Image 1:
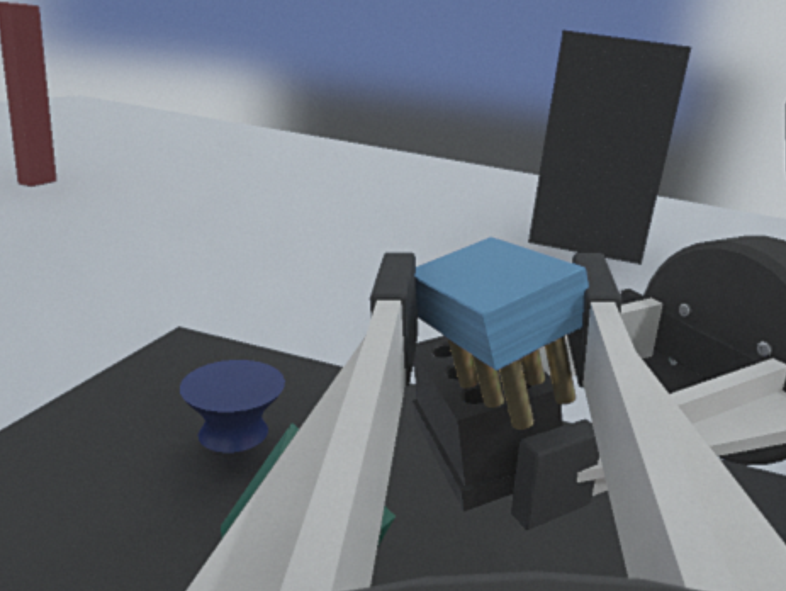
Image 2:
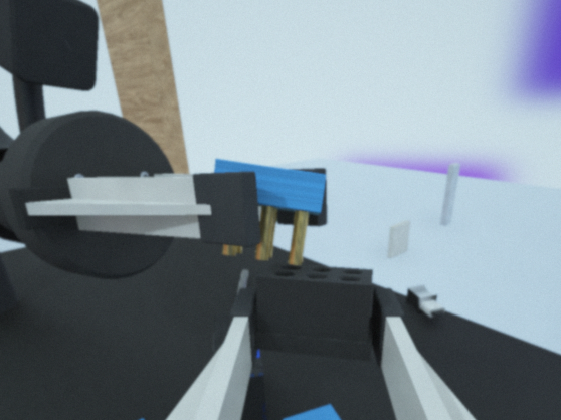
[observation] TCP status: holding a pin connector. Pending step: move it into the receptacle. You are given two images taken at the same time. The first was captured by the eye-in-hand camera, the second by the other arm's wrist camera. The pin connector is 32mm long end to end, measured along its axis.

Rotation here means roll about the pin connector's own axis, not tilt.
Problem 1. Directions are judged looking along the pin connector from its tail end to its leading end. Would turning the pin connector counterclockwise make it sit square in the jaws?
no
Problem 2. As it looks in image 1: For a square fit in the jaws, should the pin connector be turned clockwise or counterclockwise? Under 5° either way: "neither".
clockwise
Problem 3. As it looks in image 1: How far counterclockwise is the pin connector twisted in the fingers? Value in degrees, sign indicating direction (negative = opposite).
+30.8
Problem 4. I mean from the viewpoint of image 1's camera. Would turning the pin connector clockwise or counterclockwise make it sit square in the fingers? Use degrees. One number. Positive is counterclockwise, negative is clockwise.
-30.8
